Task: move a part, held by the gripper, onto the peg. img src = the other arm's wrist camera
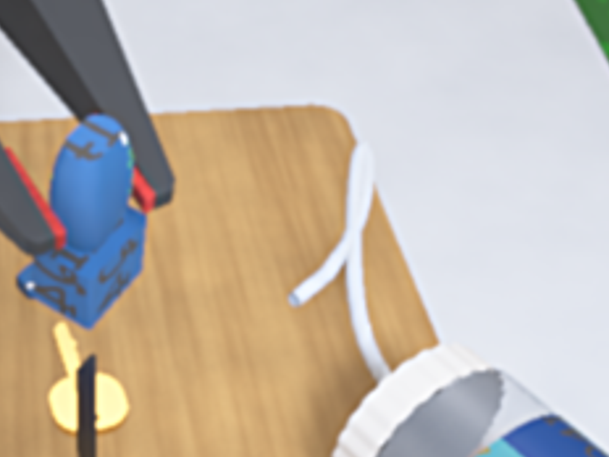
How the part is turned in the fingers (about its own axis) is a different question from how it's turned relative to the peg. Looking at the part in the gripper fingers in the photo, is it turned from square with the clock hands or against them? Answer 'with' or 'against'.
against
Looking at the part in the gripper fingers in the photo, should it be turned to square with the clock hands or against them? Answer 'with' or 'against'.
with
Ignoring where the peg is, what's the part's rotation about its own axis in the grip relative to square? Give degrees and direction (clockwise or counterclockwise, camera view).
26.4° counterclockwise
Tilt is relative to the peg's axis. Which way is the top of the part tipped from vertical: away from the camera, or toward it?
toward
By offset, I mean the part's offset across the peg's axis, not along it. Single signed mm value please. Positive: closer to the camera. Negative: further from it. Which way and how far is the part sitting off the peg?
-3.7
